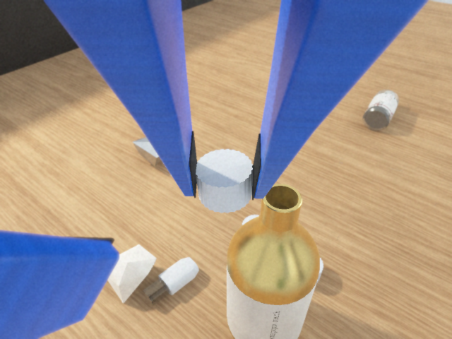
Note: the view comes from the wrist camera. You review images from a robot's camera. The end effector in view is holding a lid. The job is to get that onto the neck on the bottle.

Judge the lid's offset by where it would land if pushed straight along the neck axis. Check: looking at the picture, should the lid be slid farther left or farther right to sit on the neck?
Farther right

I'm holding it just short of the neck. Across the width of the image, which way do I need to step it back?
To the right.

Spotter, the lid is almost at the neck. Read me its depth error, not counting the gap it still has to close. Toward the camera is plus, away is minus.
+11.5 mm

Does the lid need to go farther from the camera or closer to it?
Farther from the camera, by 11.5 mm.

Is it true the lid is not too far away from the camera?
Yes
